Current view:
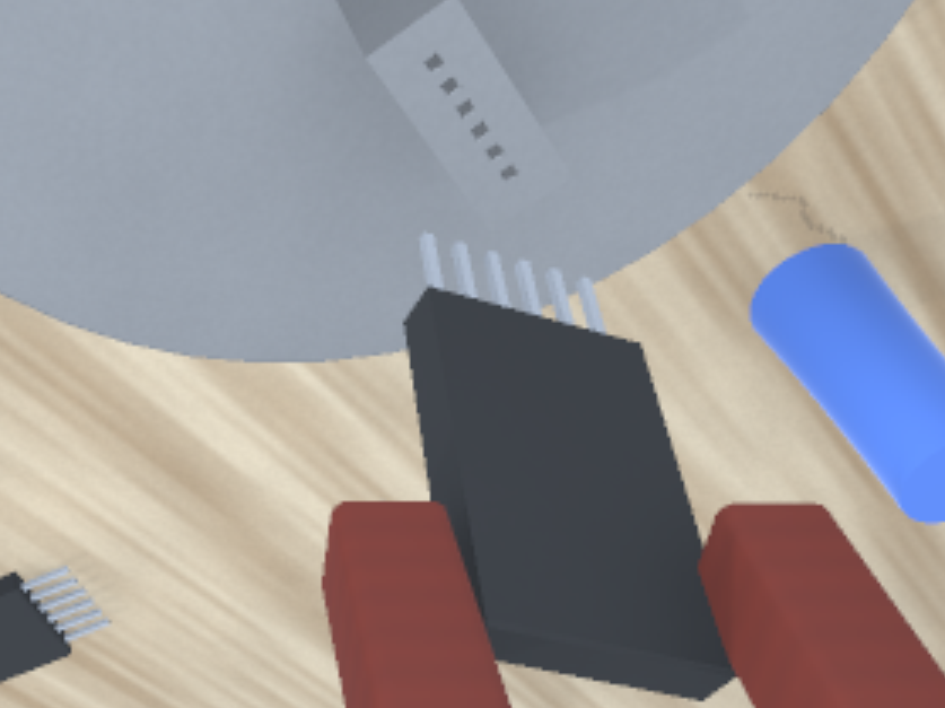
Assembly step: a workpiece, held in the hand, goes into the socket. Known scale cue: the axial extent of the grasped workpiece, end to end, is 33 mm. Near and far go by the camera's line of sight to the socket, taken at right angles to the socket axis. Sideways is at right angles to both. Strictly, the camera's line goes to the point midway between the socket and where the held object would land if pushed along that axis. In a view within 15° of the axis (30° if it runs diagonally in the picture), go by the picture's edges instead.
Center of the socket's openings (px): (473, 120)
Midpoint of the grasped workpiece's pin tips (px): (506, 259)
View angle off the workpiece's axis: 44 degrees
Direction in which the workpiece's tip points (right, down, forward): [0.01, -0.77, 0.64]
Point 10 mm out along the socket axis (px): (511, 184)
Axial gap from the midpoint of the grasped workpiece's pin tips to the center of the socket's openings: 17 mm
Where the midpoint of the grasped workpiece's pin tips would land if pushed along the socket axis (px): (444, 145)
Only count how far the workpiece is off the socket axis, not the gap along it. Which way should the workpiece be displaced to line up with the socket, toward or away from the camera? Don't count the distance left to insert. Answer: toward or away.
toward
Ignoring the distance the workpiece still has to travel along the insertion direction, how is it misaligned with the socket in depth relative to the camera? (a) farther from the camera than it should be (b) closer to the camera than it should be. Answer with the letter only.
a
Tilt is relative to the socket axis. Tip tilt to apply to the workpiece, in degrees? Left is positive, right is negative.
+10°
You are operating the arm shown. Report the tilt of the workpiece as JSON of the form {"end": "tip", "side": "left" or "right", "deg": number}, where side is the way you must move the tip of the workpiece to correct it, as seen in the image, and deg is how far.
{"end": "tip", "side": "left", "deg": 10}
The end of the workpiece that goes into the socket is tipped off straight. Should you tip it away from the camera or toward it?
away
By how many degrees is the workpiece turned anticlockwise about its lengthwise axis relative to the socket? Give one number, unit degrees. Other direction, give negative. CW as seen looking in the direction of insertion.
+34
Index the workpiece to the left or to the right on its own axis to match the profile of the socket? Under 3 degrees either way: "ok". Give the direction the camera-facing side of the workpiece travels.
Right
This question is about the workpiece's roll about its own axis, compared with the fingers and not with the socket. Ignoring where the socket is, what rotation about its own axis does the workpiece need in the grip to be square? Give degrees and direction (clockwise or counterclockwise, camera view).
17° counterclockwise
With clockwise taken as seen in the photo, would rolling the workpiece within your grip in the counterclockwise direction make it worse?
No
